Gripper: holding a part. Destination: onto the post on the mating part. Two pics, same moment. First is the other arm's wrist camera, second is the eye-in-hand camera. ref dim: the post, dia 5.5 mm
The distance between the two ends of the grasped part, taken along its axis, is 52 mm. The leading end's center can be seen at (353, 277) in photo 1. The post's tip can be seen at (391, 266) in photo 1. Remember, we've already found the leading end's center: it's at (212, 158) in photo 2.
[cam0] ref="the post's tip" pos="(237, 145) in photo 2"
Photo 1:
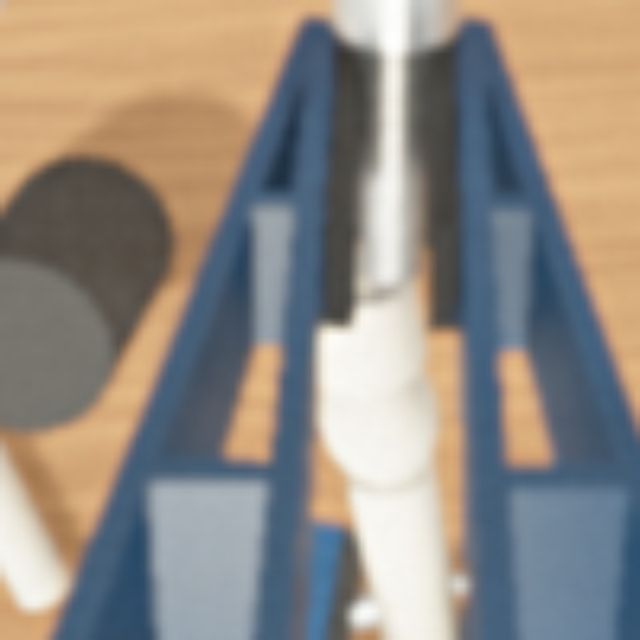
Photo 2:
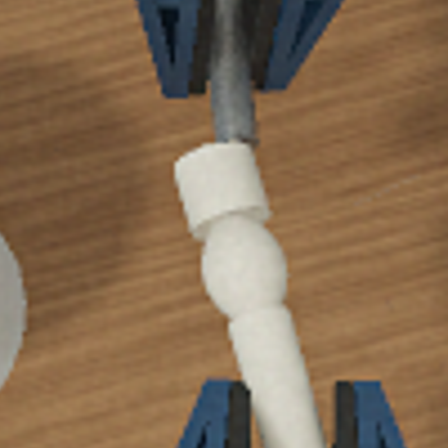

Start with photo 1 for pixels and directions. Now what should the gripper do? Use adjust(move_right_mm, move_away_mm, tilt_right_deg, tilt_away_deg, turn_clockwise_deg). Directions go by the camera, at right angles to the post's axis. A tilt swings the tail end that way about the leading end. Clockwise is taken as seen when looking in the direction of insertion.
adjust(3.3, -0.2, -9, 1, 0)
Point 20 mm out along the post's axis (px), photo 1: (388, 444)
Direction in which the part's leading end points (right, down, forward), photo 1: [-0.15, -0.86, -0.49]
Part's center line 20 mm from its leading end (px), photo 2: (254, 306)
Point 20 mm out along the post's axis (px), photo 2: (254, 297)
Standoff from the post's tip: 0.001 m
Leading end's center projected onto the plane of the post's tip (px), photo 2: (211, 148)
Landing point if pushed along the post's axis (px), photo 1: (353, 264)
